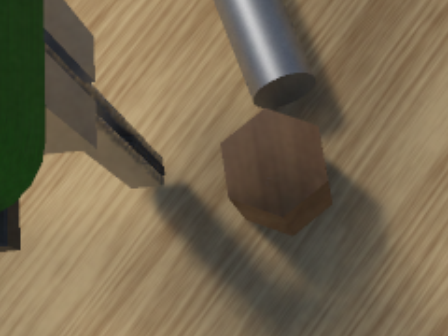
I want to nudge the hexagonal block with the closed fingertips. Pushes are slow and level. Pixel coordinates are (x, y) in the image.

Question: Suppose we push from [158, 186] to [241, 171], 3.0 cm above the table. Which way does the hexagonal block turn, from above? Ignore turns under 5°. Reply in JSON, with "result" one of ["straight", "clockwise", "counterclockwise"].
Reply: {"result": "straight"}
